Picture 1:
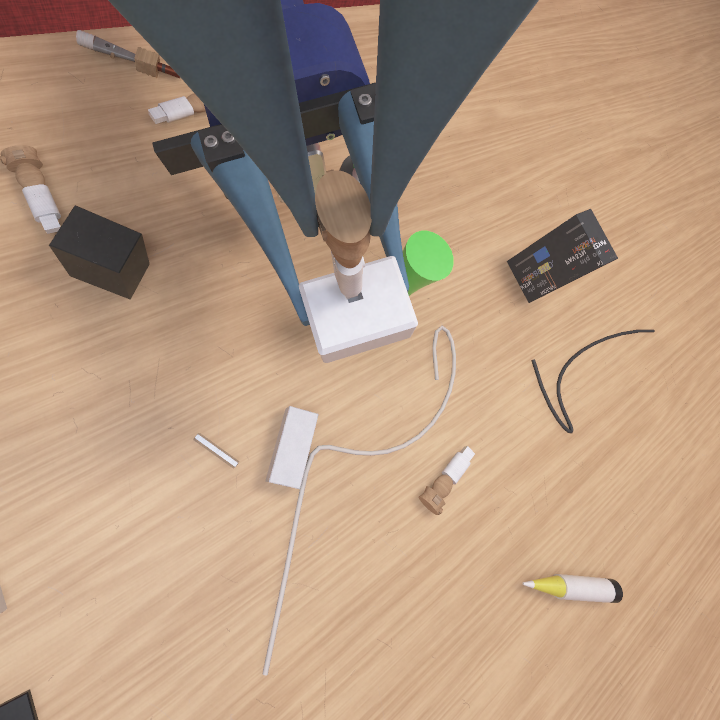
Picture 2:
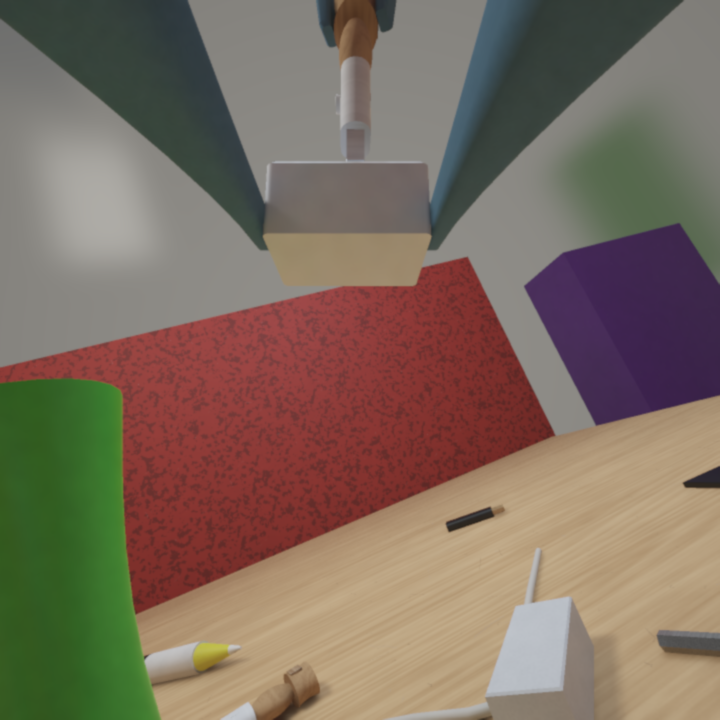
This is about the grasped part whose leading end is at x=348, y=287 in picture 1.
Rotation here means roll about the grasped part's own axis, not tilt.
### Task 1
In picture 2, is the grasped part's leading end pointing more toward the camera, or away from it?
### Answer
Toward
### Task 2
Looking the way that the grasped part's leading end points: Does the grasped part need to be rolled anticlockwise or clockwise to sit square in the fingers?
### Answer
Clockwise
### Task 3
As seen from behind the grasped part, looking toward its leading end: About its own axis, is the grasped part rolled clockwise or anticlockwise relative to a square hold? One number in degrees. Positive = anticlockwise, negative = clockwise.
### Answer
18
